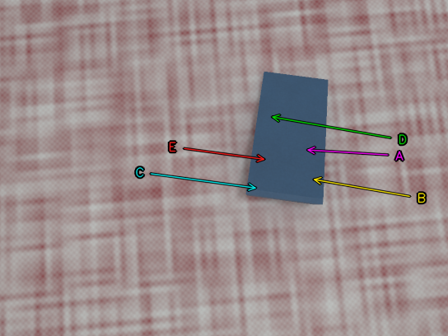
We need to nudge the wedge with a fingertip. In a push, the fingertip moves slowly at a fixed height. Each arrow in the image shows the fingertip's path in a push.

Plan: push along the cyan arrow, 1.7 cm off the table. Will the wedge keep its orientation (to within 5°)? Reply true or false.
false
